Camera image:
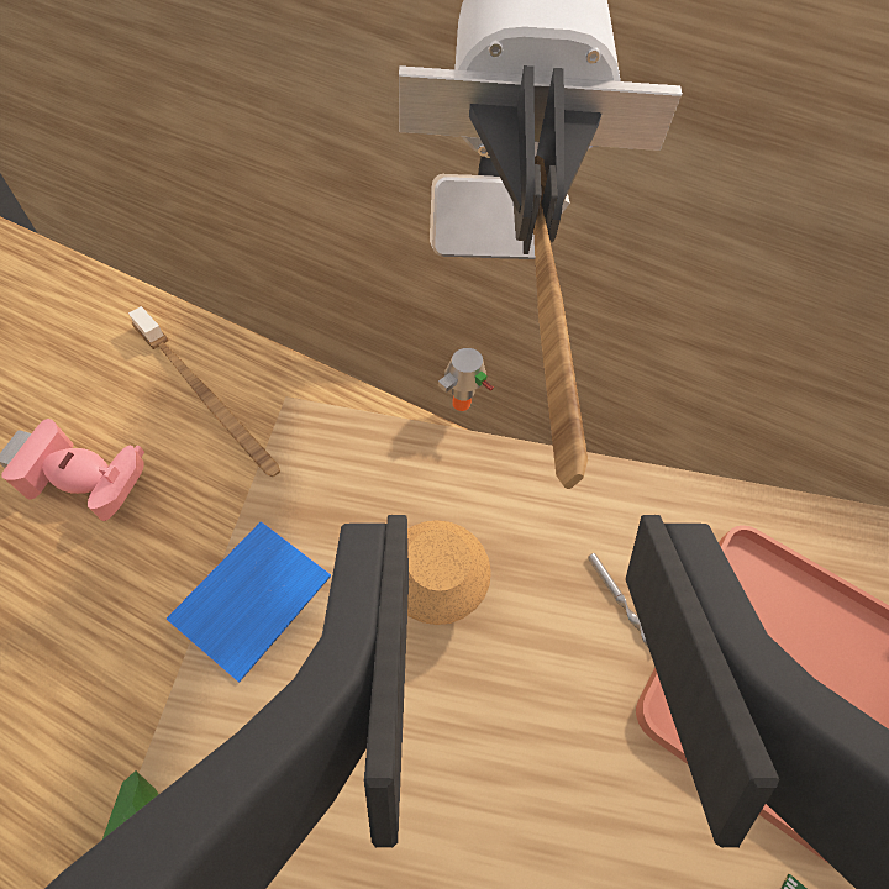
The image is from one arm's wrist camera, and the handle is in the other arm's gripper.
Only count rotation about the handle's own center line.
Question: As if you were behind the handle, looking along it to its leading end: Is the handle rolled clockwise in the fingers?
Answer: No
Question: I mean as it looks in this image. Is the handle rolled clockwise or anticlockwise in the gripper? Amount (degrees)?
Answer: Clockwise, 26 degrees
